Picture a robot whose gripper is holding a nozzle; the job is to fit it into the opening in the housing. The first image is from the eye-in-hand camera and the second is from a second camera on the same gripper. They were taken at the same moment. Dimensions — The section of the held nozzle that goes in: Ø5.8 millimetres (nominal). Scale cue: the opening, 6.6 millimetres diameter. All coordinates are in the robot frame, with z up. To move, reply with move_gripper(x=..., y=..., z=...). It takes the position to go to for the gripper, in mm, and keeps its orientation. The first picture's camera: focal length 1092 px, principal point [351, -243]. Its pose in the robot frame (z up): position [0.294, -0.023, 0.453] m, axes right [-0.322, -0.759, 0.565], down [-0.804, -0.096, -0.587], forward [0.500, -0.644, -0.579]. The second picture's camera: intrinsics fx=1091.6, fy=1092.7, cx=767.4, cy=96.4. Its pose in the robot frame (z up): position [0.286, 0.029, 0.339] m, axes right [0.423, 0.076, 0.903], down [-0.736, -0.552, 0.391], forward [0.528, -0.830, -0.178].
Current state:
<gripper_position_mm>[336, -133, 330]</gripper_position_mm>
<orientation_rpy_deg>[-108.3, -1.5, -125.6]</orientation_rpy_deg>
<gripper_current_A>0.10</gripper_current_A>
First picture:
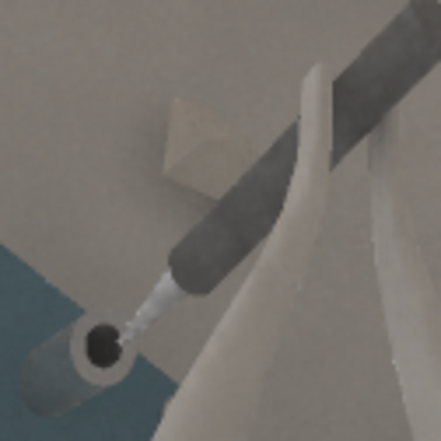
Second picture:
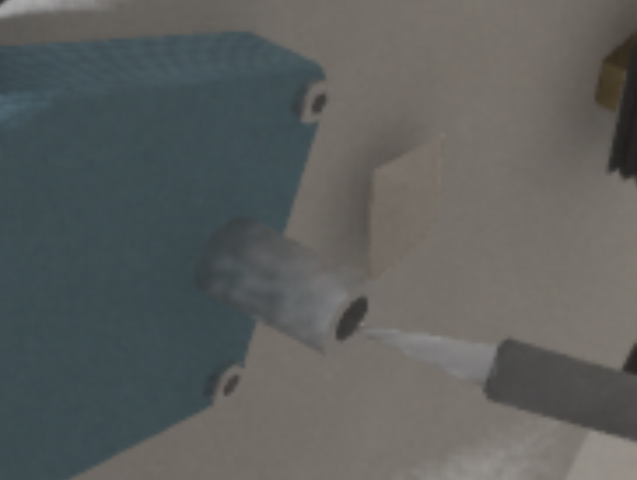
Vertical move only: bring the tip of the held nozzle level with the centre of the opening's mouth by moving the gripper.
move_gripper(x=336, y=-133, z=330)

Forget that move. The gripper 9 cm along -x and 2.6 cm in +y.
move_gripper(x=246, y=-107, z=330)
